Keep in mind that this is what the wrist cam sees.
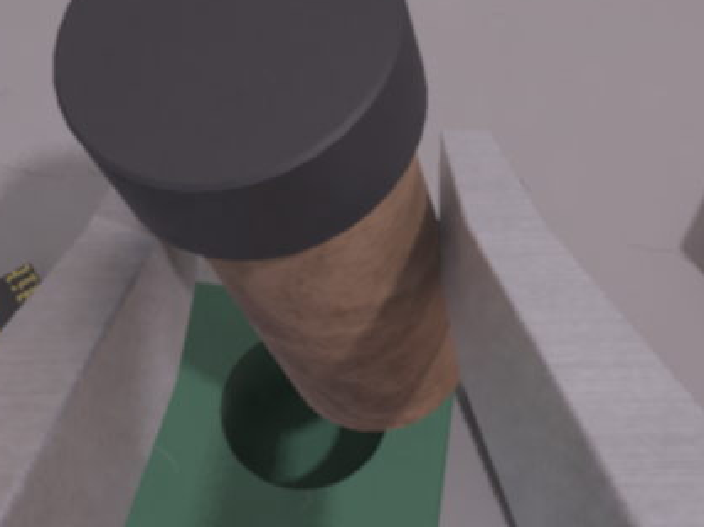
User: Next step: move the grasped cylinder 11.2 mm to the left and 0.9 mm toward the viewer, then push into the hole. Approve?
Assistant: Not yet. Tilt the grasped cylinder's top 12° to the right, pivoting on its tip. Then make that move, and push it straight in.
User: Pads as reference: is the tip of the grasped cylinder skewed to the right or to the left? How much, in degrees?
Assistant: 12° right
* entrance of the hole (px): (304, 406)
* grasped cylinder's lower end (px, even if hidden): (380, 346)
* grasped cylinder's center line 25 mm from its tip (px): (343, 272)
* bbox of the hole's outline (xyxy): [220, 328, 389, 489]
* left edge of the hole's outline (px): (220, 407)
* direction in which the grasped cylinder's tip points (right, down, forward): [0.20, 0.45, 0.87]
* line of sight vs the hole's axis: 19°
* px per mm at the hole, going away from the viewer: 6.2
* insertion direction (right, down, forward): [-0.01, 0.47, 0.88]
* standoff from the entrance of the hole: 22.1 mm
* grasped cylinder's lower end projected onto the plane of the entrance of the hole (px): (377, 400)
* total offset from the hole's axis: 11.2 mm
